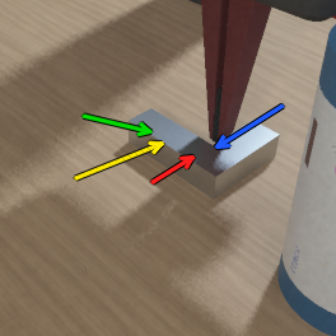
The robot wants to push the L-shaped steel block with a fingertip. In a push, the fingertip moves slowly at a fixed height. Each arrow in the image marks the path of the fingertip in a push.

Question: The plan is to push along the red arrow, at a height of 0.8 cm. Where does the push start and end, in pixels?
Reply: From (152, 182) to (192, 157)

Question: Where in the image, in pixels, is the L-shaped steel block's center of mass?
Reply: (202, 150)

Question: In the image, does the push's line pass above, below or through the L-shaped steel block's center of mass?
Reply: Through it

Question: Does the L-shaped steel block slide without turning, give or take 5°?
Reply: Yes
